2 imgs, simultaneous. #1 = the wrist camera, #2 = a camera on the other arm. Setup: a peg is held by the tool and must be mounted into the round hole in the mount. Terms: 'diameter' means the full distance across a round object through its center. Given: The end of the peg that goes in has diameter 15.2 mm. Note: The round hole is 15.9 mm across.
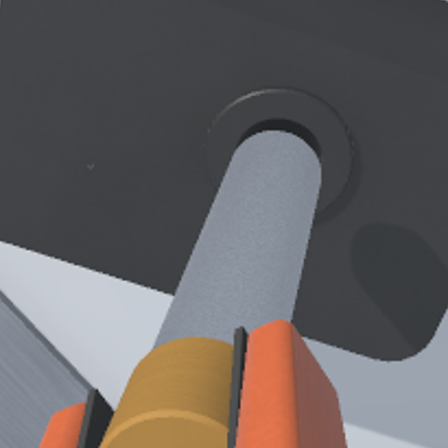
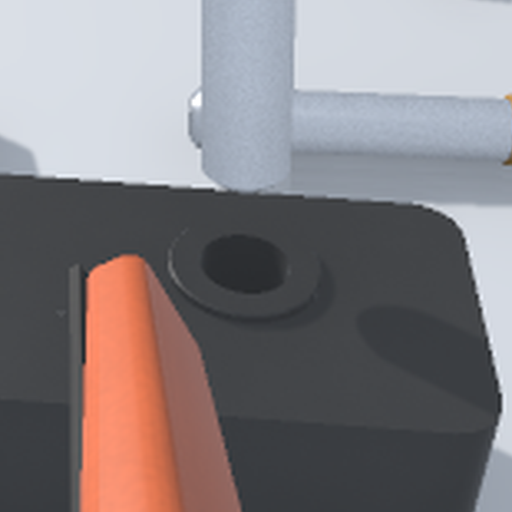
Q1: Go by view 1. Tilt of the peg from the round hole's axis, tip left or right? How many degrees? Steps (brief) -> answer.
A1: Tip at (276, 169)
50 mm back along its center line: (235, 300)
If it were straight, that would be at (258, 337)
The difference has a component of 26.9 px left
At about 7.62 px/mm, that's 26.9 / 7.62 = 3.5 mm
Its rear end leans asin(3.5 / 50) = 4° that way, so its tip points right
Answer: right, 4 degrees
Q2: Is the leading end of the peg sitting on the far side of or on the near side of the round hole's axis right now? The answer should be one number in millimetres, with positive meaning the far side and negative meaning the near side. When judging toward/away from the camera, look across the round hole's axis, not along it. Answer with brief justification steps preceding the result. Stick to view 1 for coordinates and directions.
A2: View 1: tip at (276, 169), round hole at (278, 158)
View 2: tip at (245, 175), round hole at (245, 263)
Let g be the gap along the axis, d the offset away from view 1's camera, and s the offset to the right in view 1
s ≈ -0.1 mm
In view 1 it looks 1.9 mm out along the axis: 0.44 g + 0.9 d = 1.9
In view 2 it looks 15.0 mm out along the axis: 0.77 g - 0.59 d + 0.23 s = 15.0
Solving: g = 15.4 mm, d = -5.4 mm
Answer: -5.4
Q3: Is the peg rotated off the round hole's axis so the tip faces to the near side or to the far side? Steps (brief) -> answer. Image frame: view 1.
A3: If it were straight, the peg would be seen about 27° from end-on
It's seen about 21° from end-on
Its rear end leans 27 - 21 = 6° to the near side, so its tip points to the far side
Answer: far side
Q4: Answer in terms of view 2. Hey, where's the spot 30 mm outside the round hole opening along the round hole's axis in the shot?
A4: (265, 123)
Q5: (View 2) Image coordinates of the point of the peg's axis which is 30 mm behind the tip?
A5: (248, 19)
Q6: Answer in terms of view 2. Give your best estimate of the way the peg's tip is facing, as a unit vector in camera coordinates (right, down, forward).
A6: [0.04, 0.88, 0.48]
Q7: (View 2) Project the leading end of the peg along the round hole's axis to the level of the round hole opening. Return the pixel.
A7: (236, 244)
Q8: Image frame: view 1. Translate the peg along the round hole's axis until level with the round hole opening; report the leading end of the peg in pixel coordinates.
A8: (280, 131)
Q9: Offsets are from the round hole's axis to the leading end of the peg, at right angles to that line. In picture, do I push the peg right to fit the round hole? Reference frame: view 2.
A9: Yes
